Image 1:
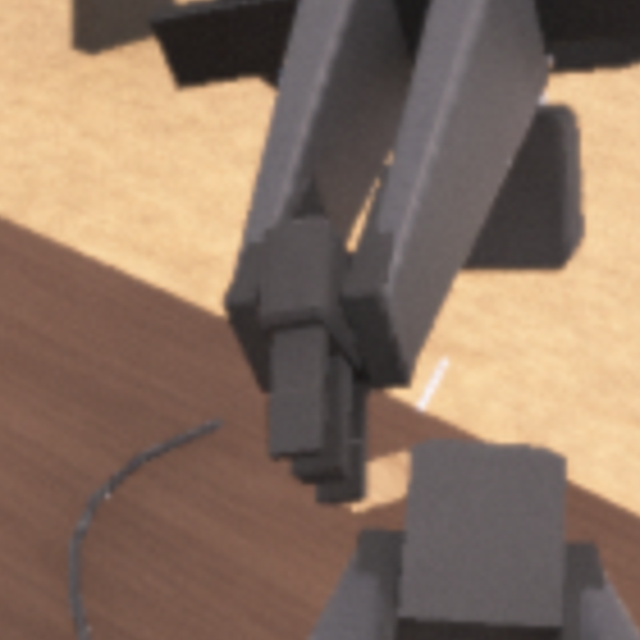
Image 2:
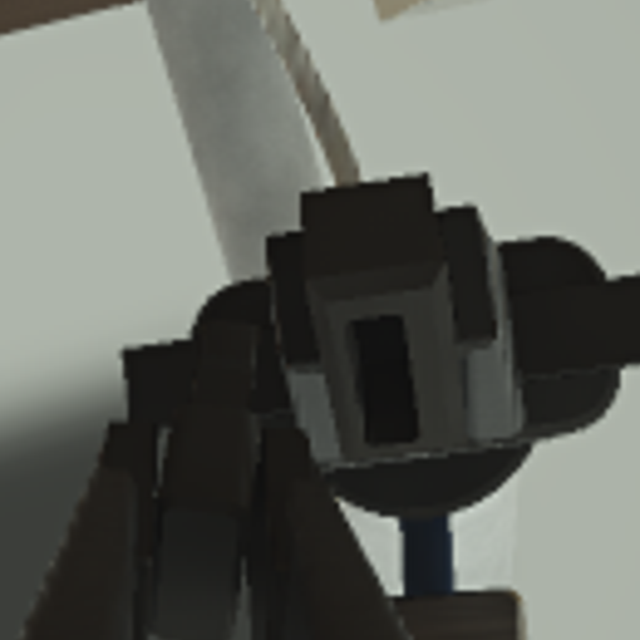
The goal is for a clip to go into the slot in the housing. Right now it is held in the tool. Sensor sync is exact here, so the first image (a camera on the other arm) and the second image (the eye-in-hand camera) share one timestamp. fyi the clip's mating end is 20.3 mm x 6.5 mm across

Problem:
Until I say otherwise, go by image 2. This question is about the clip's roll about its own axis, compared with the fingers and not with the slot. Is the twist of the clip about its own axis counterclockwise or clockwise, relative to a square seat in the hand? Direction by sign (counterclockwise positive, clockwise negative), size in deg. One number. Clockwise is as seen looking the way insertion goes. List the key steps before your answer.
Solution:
Across its tip, its midline runs from (199, 376) to (253, 382)
Square in the fingers, that would run from (199, 376) to (253, 383)
So it's rolled about 0°
Answer: 0
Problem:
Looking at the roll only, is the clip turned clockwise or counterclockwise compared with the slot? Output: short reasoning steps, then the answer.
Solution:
Across its tip, its midline runs from (199, 376) to (253, 382)
Matched to the slot, that would run from (200, 382) to (252, 377)
So it's rolled about 16° clockwise
Answer: Clockwise
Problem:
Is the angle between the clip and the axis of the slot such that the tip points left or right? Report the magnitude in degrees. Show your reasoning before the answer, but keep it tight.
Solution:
Tip at (226, 379)
30 mm back along its center line: (196, 575)
If it were straight, that would be at (216, 573)
The difference has a component of 20.4 px left
At about 9.68 px/mm, that's 20.4 / 9.68 = 2.1 mm
Its rear end leans asin(2.1 / 30) = 4° that way, so its tip points right
Answer: Right, 4°
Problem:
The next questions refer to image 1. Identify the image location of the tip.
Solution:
(319, 479)
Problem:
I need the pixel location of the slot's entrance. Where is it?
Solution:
(471, 481)
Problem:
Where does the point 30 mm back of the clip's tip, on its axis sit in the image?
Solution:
(325, 270)
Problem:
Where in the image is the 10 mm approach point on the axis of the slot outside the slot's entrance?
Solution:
(475, 405)
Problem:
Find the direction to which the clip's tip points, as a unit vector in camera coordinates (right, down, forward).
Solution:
[-0.01, 0.94, -0.34]
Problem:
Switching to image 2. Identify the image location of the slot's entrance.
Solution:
(384, 383)
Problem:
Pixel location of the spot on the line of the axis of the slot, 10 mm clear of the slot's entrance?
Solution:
(389, 441)
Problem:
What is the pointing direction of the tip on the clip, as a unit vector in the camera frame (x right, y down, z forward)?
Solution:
[0.17, -0.68, 0.71]
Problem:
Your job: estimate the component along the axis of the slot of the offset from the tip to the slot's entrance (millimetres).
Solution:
1.1 mm
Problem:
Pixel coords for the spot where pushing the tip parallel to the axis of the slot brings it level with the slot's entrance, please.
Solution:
(226, 373)
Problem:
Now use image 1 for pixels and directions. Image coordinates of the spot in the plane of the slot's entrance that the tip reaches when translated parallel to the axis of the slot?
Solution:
(318, 487)
